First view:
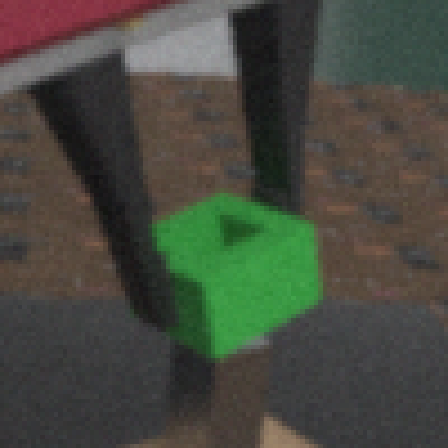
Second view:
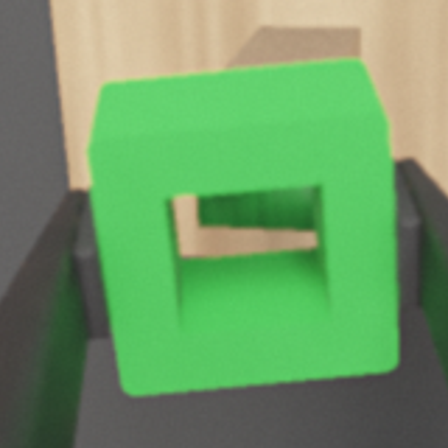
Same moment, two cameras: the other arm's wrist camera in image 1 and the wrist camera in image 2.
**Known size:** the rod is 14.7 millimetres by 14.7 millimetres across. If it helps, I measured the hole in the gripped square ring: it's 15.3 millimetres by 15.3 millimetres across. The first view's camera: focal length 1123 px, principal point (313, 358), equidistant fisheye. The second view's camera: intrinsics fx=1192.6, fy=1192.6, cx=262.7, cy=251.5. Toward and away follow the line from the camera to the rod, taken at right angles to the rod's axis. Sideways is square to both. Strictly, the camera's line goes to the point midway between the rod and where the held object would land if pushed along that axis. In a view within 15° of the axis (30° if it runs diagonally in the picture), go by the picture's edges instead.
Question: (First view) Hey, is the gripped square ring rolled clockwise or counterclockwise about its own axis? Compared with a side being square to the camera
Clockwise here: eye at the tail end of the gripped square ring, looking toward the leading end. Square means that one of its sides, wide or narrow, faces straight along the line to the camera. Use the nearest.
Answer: Counterclockwise

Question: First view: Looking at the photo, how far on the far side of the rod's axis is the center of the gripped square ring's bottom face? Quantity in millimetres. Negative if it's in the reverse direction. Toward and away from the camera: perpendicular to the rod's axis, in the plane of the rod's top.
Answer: 0.0

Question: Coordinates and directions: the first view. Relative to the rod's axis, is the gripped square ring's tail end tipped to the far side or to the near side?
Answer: Near side

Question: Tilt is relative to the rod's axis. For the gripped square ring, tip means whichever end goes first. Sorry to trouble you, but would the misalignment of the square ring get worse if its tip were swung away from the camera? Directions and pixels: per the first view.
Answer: Yes

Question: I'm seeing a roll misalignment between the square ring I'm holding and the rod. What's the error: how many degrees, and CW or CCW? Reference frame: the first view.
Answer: 2° CCW

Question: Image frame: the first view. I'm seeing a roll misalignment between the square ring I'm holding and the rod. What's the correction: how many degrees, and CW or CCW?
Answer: 2° CW

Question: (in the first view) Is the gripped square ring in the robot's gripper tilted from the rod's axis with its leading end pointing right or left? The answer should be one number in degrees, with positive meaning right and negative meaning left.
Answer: 13

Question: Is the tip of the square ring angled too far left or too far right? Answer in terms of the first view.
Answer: Too far right
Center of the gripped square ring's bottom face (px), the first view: (225, 307)
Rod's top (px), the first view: (222, 336)
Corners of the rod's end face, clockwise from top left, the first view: (172, 330), (228, 317), (272, 343), (216, 358)
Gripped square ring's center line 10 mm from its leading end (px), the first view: (218, 264)
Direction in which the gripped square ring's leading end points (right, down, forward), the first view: [0.10, 0.84, 0.53]
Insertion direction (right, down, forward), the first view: [-0.12, 0.90, 0.43]
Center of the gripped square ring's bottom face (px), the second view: (243, 191)
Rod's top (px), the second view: (255, 171)
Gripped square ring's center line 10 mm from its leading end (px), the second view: (247, 231)
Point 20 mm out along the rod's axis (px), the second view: (215, 238)
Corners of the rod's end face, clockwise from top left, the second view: (189, 108), (316, 111), (319, 232), (197, 227)
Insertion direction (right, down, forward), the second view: [0.19, -0.40, 0.90]
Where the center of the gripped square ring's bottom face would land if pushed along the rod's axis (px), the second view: (255, 171)
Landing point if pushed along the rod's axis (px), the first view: (222, 336)
